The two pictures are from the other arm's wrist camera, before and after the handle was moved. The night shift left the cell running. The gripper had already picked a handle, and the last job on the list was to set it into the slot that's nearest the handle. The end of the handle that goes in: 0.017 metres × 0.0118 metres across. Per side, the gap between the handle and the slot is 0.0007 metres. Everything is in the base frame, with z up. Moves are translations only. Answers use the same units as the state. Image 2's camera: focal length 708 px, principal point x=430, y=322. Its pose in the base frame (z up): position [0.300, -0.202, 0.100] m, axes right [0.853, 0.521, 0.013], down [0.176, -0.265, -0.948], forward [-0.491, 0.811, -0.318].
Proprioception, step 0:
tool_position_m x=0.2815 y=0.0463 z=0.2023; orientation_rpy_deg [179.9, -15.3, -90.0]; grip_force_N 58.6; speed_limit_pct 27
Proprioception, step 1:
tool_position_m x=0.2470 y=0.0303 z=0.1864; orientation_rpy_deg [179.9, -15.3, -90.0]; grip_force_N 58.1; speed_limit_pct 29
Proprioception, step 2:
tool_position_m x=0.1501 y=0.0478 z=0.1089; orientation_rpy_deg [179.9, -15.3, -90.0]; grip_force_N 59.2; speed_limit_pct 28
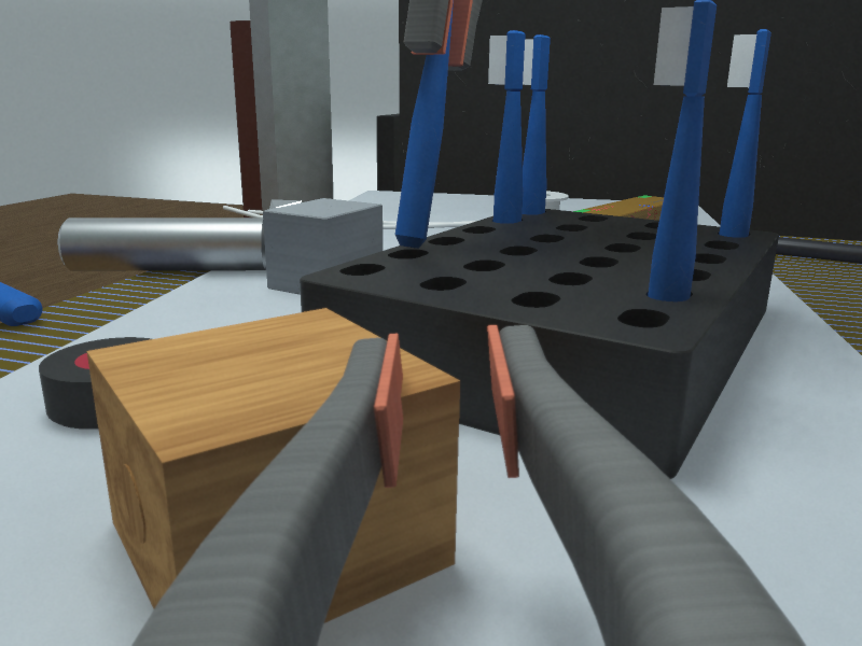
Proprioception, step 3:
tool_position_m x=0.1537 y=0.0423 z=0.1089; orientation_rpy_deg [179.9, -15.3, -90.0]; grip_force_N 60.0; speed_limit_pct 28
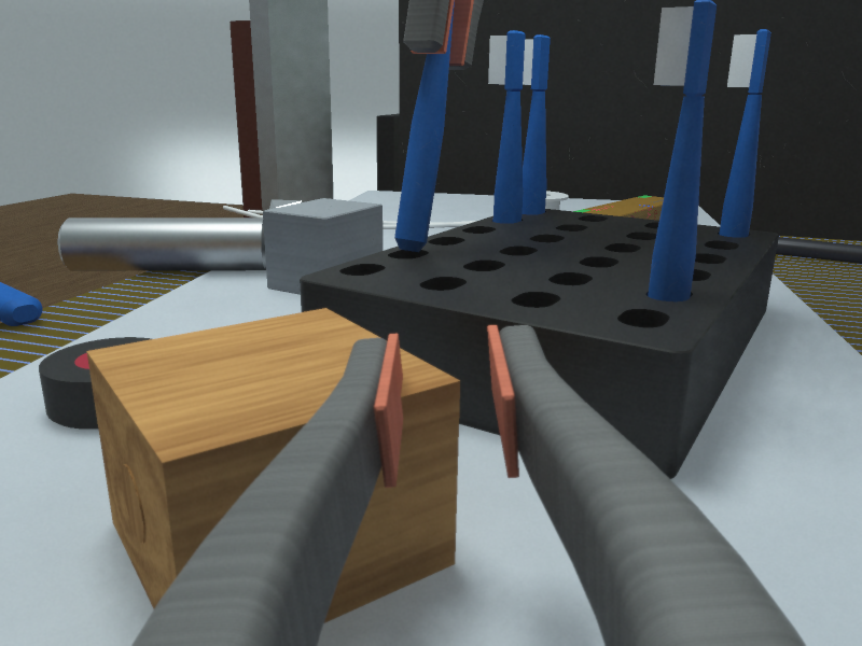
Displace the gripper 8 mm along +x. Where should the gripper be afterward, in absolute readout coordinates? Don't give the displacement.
x=0.1617 y=0.0423 z=0.1089
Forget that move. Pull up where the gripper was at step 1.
x=0.2470 y=0.0303 z=0.1864
